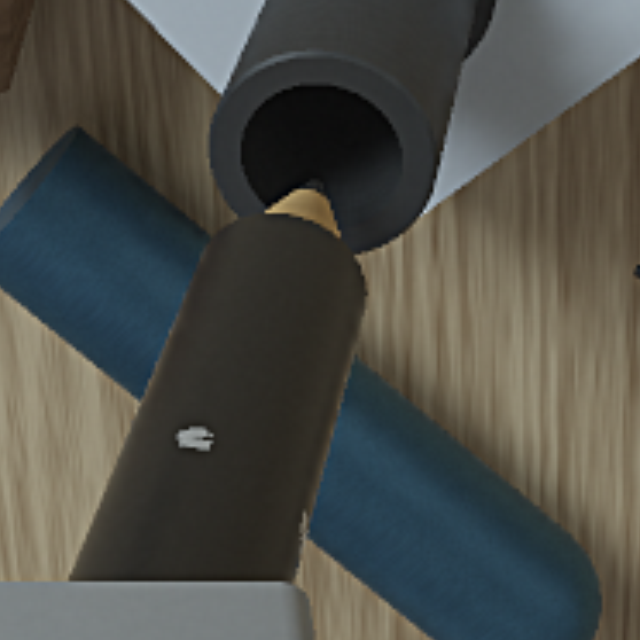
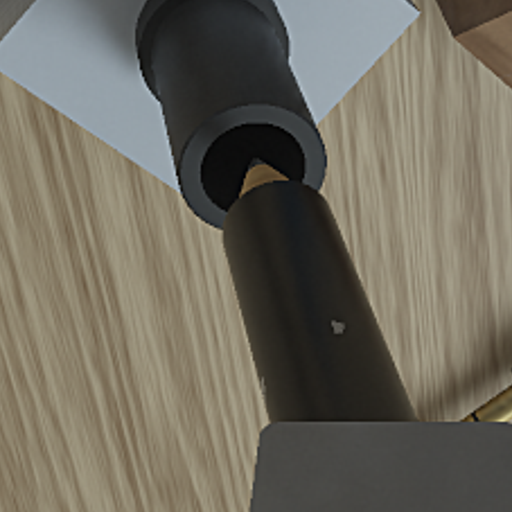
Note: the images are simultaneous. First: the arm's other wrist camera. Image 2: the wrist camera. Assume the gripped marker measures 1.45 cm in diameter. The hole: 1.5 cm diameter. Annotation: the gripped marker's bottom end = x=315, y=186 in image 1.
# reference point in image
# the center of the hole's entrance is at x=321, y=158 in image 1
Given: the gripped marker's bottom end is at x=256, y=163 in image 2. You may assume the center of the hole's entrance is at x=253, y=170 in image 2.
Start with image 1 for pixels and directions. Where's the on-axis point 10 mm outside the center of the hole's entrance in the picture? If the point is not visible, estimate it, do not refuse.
x=303, y=209
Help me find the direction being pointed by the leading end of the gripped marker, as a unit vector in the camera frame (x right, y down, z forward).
[0.24, -0.45, 0.86]
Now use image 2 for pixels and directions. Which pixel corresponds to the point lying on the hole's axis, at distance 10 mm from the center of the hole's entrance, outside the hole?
x=264, y=204
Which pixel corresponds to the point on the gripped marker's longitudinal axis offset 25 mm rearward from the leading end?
x=287, y=256
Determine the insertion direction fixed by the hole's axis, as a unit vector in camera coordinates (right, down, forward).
[-0.24, -0.45, 0.86]
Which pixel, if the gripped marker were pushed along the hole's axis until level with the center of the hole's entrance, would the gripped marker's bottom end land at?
x=254, y=157
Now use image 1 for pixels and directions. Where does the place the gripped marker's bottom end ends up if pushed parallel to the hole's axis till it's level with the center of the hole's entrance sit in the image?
x=318, y=177
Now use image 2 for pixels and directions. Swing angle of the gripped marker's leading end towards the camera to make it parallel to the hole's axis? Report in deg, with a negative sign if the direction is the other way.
0
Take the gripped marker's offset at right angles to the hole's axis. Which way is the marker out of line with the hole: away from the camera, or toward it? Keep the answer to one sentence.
It is out of line toward the camera.
